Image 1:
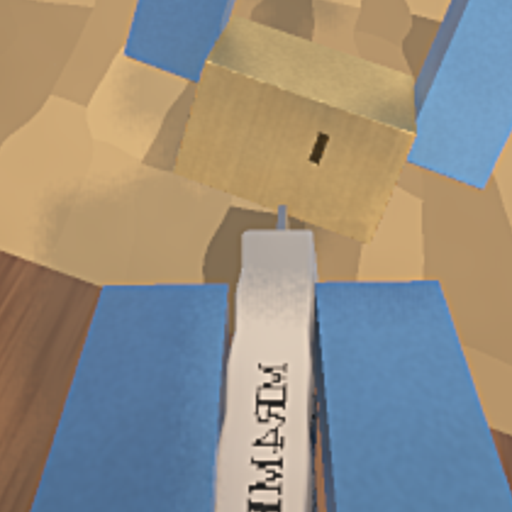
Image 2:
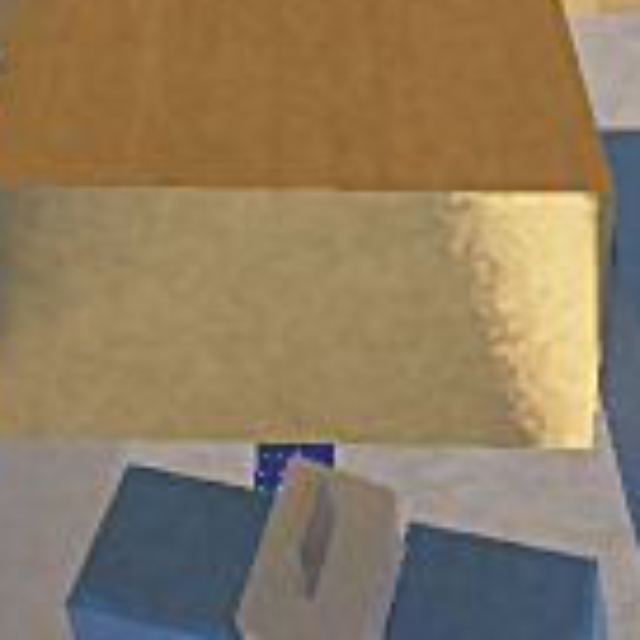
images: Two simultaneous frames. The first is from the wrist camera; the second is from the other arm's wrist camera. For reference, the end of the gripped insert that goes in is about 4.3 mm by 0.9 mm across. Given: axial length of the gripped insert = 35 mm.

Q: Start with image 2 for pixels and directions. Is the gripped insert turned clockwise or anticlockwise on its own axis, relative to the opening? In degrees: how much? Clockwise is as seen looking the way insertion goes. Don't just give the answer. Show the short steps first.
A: Across its tip, its midline runs from (298, 506) to (311, 511)
Matched to the opening, that would run from (297, 509) to (312, 508)
So it's rolled about 21° anticlockwise
=> anticlockwise, 21 degrees
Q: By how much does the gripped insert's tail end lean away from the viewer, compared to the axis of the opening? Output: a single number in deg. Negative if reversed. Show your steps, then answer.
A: Tip at (305, 509)
10 mm back along its center line: (329, 595)
If it were straight, that would be at (304, 625)
The difference has a component of 28.8 px away from the viewer
At about 19.02 px/mm, that's 28.8 / 19.02 = 1.5 mm
Its tail end leans asin(1.5 / 10) = 9° that way, so its tip points toward the viewer
=> 9
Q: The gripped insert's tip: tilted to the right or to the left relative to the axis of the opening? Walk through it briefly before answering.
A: Tip at (305, 509)
10 mm back along its center line: (329, 595)
If it were straight, that would be at (304, 625)
The difference has a component of 24.2 px to the right
At about 16.53 px/mm, that's 24.2 / 16.53 = 1.5 mm
Its tail end leans asin(1.5 / 10) = 9° that way, so its tip points to the left
=> left
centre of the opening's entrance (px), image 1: (318, 149)
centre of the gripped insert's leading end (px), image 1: (284, 217)
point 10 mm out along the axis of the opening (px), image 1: (310, 197)
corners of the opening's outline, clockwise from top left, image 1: (319, 132), (329, 136), (318, 165), (308, 161)
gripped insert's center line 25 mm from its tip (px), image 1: (268, 483)
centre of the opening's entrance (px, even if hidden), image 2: (352, 313)
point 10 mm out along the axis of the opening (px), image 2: (350, 446)
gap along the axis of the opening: 14.9 mm
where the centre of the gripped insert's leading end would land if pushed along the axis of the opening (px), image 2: (305, 315)
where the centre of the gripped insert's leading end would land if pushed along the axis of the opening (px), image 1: (301, 141)
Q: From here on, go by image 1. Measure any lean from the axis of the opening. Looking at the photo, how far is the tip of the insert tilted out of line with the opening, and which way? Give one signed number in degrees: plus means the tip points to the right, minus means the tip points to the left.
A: -7°
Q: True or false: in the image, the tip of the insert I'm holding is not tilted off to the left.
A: False
